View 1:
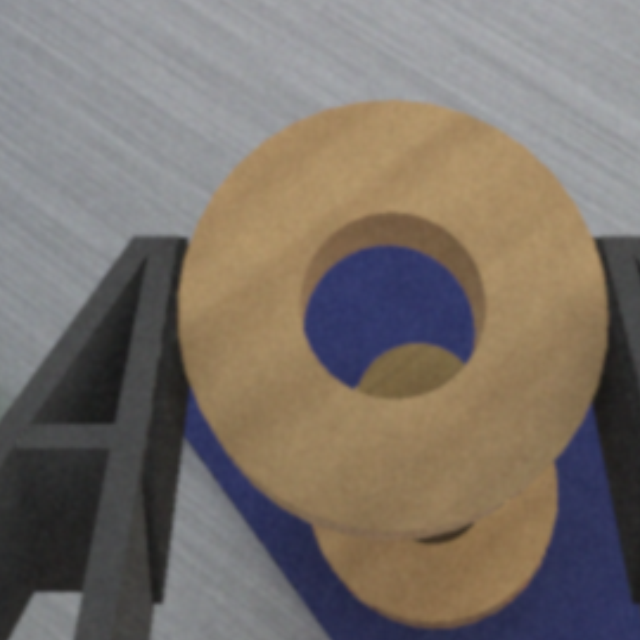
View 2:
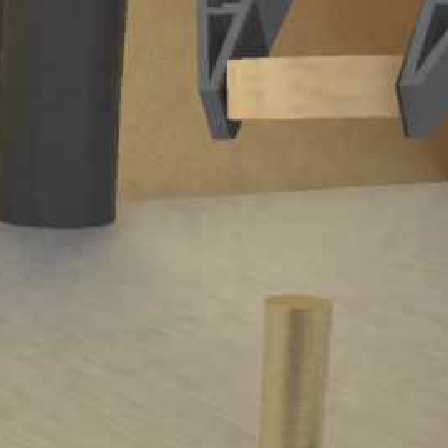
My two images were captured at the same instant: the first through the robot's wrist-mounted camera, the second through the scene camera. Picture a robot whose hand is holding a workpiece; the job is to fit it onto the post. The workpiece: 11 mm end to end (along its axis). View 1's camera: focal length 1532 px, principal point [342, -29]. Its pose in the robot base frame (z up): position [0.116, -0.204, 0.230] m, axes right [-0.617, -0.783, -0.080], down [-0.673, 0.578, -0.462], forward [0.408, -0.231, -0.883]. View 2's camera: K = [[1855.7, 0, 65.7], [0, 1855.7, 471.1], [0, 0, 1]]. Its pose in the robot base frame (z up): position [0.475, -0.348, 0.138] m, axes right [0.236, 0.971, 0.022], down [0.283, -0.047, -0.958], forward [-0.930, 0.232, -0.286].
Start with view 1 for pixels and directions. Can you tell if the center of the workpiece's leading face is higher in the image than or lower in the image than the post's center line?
lower

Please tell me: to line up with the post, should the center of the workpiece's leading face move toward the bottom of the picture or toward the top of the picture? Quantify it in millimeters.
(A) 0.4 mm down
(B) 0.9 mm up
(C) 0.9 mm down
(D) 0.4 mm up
B

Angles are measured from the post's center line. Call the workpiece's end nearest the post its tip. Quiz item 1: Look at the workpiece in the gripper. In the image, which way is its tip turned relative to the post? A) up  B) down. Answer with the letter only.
A

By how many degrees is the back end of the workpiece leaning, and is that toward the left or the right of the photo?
5°, toward the right.
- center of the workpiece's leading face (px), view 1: [389, 330]
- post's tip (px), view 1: [418, 407]
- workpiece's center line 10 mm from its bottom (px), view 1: [392, 305]
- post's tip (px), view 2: [298, 301]
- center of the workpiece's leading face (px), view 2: [316, 117]
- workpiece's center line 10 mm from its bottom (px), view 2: [317, 62]
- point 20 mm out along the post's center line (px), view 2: [304, 197]
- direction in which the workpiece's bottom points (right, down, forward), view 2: [0.02, 0.98, 0.19]
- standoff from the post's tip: 34.8 mm
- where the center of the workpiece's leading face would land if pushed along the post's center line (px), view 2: [305, 301]
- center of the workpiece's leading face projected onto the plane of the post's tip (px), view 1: [406, 415]
